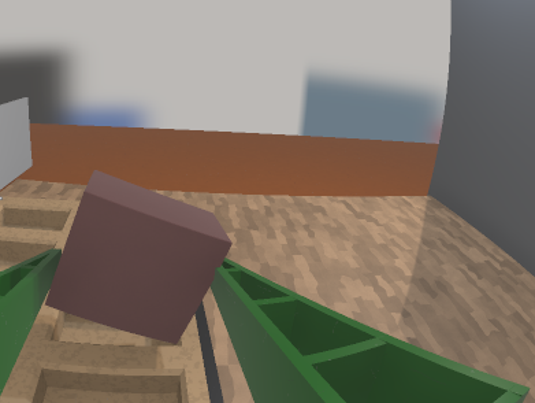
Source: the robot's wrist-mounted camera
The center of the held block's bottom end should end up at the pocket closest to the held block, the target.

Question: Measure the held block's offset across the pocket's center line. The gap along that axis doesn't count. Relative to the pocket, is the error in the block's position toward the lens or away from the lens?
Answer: Toward the lens
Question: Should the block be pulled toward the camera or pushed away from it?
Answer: pushed
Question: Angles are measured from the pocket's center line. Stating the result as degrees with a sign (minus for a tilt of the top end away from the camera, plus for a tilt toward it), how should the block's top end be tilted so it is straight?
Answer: +4.7°
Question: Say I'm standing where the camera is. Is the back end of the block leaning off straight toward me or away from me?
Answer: Away
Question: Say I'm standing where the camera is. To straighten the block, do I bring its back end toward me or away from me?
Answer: Toward
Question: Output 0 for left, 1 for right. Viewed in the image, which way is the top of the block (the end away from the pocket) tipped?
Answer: 1
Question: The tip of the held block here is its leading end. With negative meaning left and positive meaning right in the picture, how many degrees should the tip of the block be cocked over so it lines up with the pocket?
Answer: 21.3°
